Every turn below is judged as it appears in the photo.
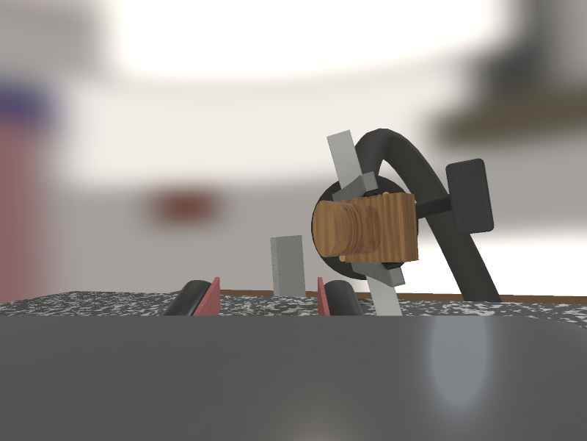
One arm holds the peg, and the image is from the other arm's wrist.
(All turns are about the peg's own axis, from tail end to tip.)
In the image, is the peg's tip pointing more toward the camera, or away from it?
Toward
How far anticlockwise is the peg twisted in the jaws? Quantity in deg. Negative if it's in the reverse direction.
-9
